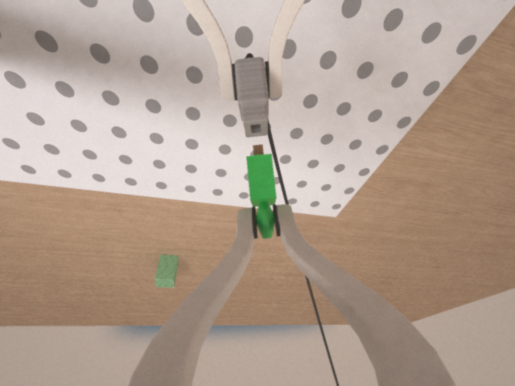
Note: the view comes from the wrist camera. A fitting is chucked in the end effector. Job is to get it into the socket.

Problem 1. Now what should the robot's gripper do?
It's lined up and straight, so slide it straight in.
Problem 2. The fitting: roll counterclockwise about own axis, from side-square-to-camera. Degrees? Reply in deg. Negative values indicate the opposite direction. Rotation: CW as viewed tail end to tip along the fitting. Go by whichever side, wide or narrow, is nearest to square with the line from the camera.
-0.3
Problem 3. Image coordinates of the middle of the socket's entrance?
(256, 129)
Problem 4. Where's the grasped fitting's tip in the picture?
(258, 148)
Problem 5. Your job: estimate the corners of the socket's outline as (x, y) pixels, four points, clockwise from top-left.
(250, 125), (261, 124), (261, 133), (251, 134)
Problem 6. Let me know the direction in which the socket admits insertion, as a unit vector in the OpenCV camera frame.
[-0.09, -0.98, 0.20]
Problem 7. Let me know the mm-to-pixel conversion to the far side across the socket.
1.0
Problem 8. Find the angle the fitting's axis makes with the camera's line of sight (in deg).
66.5
